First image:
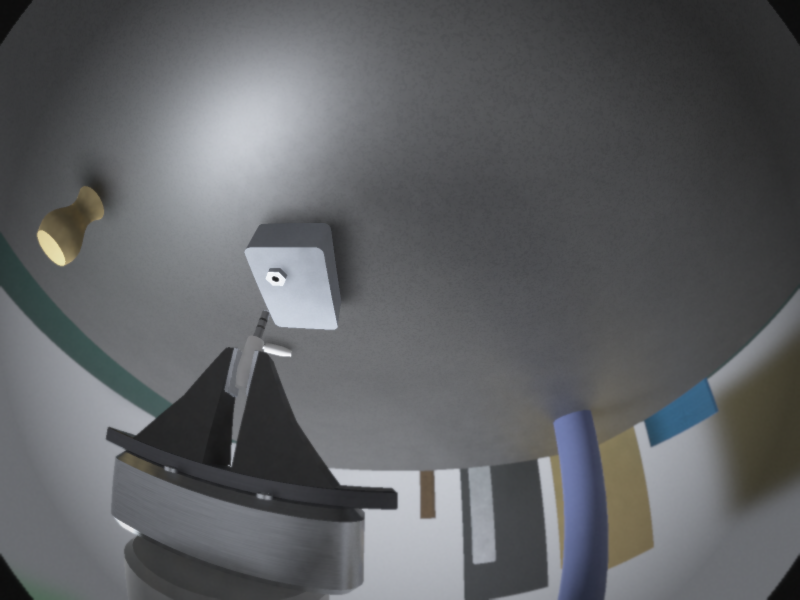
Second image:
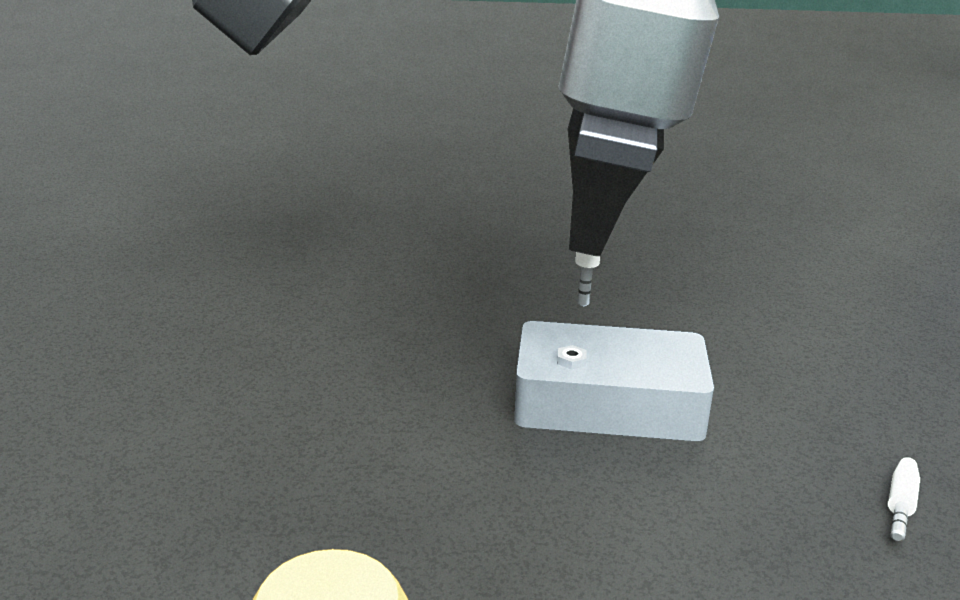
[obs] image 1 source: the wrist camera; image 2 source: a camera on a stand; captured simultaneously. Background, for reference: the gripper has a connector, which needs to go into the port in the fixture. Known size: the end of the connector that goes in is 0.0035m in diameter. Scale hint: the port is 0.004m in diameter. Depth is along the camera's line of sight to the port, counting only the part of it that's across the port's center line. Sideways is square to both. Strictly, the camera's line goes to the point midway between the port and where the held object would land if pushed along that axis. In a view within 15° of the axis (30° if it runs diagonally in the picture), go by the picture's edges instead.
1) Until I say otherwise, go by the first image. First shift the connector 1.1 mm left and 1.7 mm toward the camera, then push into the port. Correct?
No. Swing the connector's back end 2° right, pivoting on its tip. Then make that move, and push it straight in.
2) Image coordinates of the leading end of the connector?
[266, 311]
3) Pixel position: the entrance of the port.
[275, 279]
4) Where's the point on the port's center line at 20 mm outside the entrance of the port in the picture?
[262, 315]
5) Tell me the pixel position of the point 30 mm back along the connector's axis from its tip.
[243, 377]
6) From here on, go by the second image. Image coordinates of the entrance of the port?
[572, 353]
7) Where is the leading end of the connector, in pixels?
[583, 304]
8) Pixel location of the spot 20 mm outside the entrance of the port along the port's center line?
[577, 294]
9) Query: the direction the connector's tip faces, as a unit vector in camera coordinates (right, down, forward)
[-0.03, 0.86, 0.50]
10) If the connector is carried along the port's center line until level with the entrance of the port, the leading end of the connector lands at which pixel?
[579, 353]
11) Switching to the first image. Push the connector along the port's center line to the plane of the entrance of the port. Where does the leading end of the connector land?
[277, 282]
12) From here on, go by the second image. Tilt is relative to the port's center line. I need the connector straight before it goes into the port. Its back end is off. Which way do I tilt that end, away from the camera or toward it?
Away from the camera.
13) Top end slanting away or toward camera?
toward
